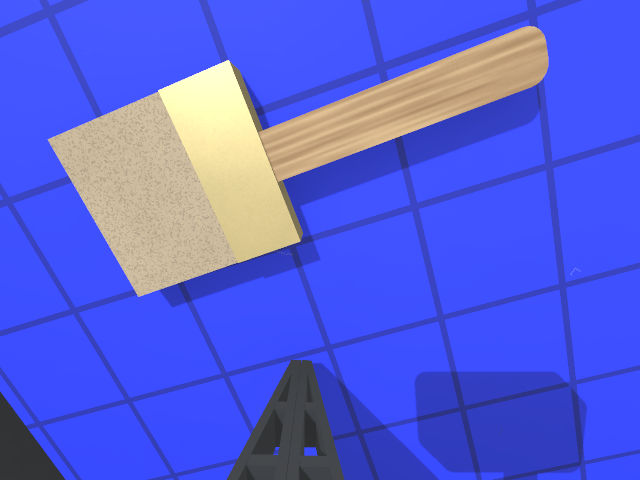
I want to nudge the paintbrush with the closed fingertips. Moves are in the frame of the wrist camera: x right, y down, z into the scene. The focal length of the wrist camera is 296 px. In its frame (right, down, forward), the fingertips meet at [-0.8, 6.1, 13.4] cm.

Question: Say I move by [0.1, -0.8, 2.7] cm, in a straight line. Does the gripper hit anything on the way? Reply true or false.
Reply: true
